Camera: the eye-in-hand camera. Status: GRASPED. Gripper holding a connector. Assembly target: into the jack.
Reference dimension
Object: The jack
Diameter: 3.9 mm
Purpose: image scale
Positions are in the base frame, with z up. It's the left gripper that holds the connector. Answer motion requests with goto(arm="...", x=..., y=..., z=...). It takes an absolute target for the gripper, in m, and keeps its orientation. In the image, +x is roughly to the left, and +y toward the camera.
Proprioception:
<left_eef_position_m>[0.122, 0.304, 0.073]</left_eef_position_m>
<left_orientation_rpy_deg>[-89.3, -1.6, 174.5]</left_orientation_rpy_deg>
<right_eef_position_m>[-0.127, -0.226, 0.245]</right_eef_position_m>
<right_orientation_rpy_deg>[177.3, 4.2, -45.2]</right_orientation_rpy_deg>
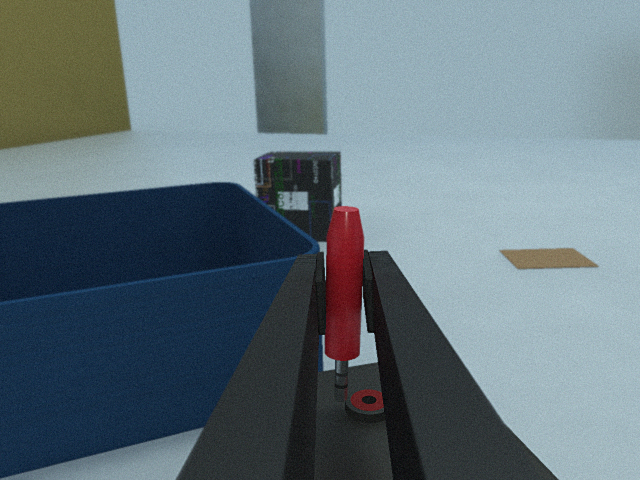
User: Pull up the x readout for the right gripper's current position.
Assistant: -0.127 m
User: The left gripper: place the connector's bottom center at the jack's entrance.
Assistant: goto(arm="left", x=0.115, y=0.305, z=0.073)
